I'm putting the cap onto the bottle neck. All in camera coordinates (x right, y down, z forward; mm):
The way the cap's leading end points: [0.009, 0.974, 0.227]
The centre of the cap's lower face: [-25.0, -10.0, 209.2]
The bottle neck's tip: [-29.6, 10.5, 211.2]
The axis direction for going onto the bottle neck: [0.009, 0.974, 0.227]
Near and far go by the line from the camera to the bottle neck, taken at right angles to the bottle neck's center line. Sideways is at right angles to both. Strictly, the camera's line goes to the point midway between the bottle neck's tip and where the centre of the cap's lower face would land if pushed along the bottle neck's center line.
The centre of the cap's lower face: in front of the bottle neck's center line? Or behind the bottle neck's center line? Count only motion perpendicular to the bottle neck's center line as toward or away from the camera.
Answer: behind
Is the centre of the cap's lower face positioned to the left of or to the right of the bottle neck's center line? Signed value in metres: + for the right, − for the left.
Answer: 0.0052
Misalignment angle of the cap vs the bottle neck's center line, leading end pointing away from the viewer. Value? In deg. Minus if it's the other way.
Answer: 0
